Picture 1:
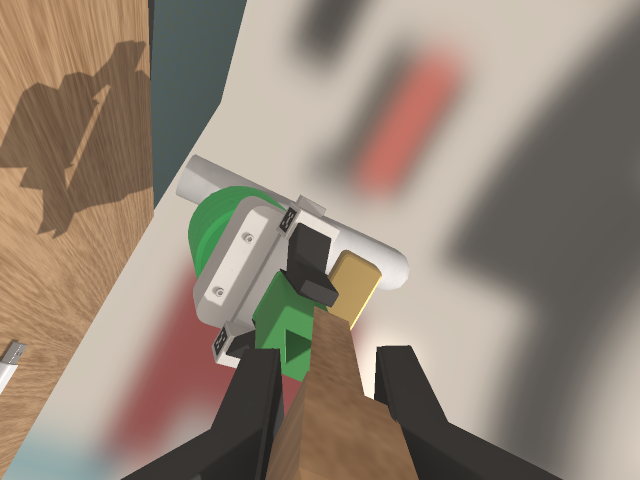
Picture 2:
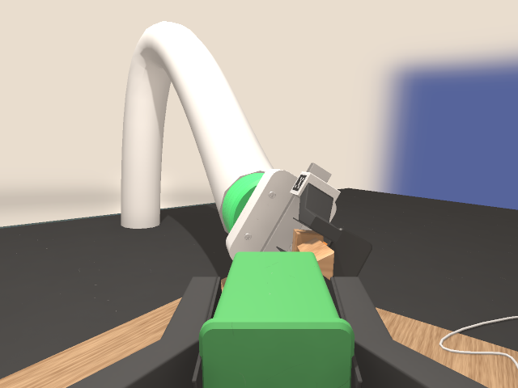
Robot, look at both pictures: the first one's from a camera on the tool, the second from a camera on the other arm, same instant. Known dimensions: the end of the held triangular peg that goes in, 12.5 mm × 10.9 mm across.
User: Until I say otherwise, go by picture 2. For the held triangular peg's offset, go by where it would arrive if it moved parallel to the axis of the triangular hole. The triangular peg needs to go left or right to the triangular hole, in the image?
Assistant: Left
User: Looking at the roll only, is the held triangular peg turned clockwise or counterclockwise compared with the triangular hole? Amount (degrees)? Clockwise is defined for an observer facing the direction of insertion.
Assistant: Counterclockwise, 4°
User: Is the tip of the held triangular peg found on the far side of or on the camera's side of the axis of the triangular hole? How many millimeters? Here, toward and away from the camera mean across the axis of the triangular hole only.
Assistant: Far side, 7.4 mm
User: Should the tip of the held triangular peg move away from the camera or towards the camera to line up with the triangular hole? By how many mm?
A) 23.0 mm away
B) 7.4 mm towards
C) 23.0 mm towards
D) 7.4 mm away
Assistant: B
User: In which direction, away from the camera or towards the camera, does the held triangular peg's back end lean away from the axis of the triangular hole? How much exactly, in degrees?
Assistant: Away, 10°
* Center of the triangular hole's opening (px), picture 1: [296, 345]
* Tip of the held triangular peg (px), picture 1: [326, 323]
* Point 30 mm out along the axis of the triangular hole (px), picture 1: [305, 387]
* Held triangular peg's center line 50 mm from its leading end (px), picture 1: [329, 400]
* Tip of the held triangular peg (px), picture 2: [324, 266]
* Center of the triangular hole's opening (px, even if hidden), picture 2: [274, 285]
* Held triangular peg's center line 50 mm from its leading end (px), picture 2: [310, 249]
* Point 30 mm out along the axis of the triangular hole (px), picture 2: [274, 255]
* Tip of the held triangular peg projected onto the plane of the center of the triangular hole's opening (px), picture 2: [336, 293]
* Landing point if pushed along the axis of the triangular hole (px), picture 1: [316, 297]
